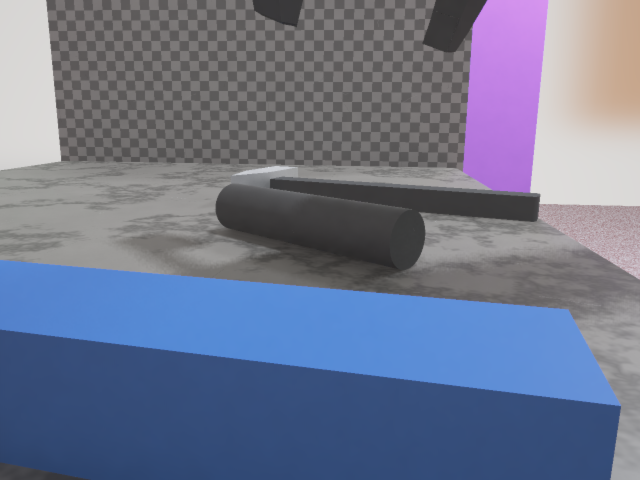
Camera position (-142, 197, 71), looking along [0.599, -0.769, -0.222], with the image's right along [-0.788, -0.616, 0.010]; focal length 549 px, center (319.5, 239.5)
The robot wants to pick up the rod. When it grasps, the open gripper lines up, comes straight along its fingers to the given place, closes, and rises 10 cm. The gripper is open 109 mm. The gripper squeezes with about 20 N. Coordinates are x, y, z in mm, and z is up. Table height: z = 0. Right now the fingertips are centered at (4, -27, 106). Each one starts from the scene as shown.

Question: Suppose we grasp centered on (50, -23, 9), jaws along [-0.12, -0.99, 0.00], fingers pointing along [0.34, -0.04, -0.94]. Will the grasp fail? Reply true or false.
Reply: false

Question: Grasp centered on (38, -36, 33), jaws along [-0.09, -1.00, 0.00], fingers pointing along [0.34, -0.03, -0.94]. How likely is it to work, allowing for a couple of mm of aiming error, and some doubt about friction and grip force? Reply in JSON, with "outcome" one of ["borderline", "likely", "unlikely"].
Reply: {"outcome": "unlikely"}

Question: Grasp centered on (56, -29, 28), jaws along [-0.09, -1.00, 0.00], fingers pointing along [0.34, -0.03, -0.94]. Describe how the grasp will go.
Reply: It slips out of the fingers as they lift.

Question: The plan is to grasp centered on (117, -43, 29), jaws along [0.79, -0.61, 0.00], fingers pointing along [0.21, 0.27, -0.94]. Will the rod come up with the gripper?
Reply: No

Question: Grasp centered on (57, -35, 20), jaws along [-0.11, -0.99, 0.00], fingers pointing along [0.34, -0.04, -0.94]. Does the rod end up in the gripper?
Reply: Yes
